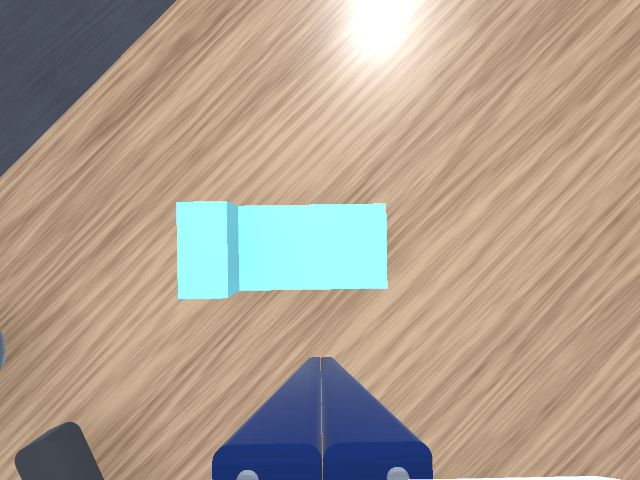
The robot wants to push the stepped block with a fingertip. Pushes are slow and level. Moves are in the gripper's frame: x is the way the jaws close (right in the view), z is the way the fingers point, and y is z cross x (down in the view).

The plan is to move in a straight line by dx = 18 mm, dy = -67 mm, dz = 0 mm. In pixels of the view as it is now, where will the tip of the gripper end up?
(351, 238)

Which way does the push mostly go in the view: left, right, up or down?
up

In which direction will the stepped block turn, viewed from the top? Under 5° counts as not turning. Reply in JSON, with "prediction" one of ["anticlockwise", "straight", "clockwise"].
{"prediction": "anticlockwise"}

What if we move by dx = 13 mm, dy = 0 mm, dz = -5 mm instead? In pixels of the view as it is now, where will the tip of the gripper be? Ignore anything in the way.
(345, 365)

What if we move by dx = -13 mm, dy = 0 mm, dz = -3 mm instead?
(296, 364)
